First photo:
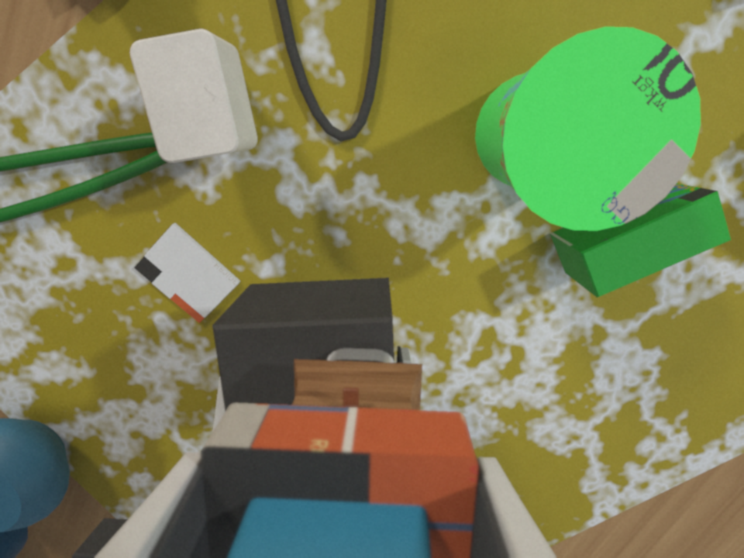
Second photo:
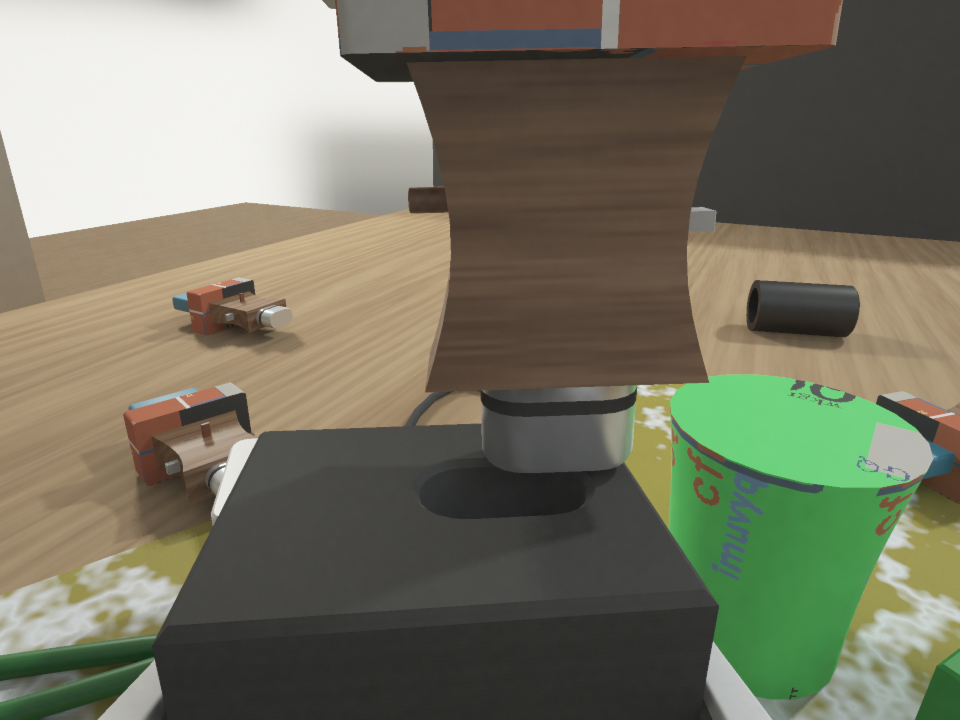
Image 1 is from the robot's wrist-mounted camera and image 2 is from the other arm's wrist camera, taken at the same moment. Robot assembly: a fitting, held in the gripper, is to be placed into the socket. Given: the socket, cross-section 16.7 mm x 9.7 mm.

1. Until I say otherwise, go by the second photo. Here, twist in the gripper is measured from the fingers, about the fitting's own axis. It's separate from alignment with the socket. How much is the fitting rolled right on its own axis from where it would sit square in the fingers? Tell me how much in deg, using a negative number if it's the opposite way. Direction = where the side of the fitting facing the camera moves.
0
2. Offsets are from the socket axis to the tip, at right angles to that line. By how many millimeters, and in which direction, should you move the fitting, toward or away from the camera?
5.4 mm toward the camera
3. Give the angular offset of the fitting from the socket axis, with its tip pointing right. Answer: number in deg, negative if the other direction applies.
2
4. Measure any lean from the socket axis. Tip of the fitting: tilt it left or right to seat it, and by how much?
Left by 2°
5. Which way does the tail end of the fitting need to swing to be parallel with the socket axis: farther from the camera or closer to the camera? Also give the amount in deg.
0°
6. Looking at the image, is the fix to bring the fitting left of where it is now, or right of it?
The fix is to bring it left.
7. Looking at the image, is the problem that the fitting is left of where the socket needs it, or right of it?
It's right of it.
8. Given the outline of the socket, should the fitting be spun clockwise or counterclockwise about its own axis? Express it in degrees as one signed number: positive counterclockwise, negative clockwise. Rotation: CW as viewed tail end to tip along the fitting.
4
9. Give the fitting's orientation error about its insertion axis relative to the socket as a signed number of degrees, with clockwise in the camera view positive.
4°
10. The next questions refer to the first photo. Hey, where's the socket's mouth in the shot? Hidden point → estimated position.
(334, 381)
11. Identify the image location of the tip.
(360, 365)
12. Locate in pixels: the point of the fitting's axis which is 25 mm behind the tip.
(351, 428)
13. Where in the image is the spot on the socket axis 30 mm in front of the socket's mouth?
(320, 465)
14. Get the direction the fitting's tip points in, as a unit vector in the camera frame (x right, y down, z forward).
[0.04, -0.26, 0.96]
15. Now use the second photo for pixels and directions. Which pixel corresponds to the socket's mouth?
(503, 484)
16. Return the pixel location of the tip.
(556, 451)
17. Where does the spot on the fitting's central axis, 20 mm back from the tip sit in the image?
(560, 264)
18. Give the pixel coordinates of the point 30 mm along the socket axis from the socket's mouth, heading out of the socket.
(512, 166)
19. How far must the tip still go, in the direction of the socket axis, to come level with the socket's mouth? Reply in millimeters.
1.1 mm
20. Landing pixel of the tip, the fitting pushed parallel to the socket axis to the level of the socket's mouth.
(556, 460)
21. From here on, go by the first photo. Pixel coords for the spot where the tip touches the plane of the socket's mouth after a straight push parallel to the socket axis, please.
(360, 363)
